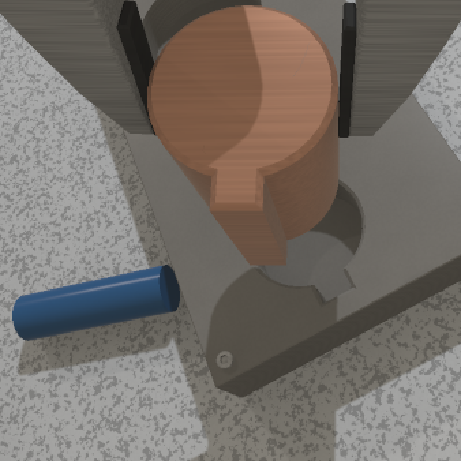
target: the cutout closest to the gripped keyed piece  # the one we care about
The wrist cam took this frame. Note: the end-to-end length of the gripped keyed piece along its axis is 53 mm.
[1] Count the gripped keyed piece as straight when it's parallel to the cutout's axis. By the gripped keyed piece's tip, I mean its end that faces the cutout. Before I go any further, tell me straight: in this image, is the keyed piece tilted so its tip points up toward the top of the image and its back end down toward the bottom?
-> Yes
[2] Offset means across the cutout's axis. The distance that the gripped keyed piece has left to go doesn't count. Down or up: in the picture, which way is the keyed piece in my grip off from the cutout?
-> up
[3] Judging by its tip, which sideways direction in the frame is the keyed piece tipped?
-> Left
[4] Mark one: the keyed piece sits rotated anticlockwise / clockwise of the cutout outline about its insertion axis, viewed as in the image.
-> clockwise
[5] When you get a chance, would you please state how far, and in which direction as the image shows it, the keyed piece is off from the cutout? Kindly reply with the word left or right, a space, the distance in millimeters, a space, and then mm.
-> left 1 mm
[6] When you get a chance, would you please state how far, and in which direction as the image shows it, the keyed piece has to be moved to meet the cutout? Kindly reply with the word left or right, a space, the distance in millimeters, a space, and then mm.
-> right 1 mm
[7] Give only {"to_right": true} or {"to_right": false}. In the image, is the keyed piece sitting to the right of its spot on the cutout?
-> {"to_right": false}
